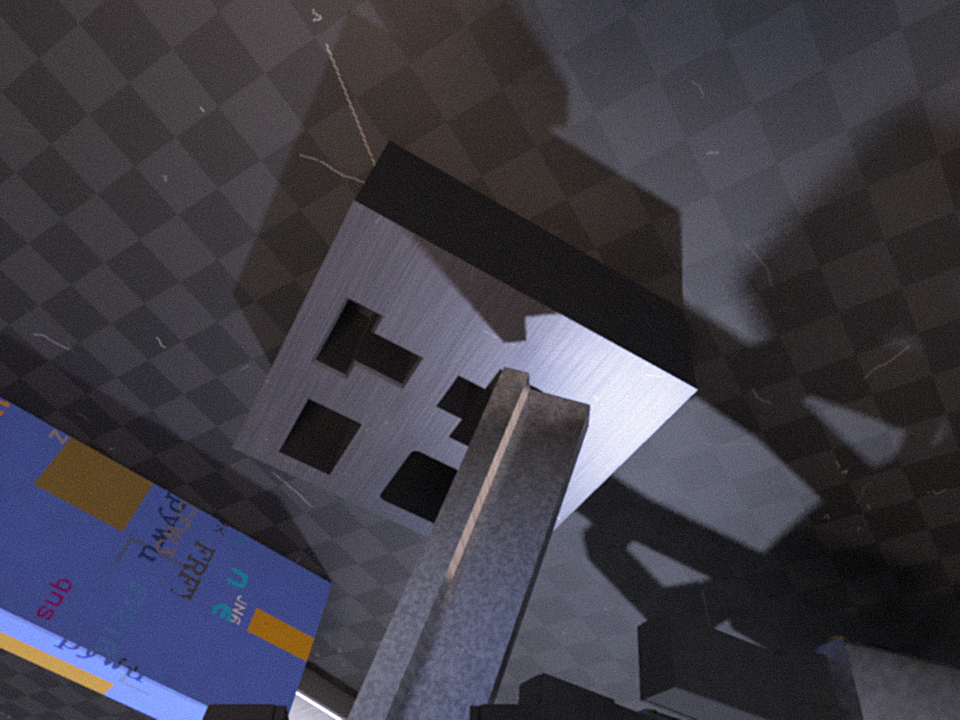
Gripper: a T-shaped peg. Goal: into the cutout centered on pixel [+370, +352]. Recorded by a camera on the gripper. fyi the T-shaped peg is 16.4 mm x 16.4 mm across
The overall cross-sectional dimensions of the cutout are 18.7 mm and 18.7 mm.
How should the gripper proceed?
Tilt the T-shaped peg's rear end 11 degrees right and 18 degrees closer to the camera, pivoting on its leading end. Roll it 30 degrees clockwise, as seen from its rear end. Shift the T-shaped peg 36.5 mm left and 10.6 mm farther from the camera. Then push it straight in.
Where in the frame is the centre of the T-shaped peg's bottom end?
(548, 402)
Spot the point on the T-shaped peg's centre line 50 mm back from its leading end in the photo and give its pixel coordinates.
(447, 661)
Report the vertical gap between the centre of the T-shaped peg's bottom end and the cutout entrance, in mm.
15.3 mm
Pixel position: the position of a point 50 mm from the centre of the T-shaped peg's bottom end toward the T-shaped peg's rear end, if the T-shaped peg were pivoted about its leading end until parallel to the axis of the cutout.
(530, 640)
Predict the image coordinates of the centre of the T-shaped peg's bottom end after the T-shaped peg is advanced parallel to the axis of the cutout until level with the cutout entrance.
(551, 354)
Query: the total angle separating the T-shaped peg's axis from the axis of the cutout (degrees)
21 degrees
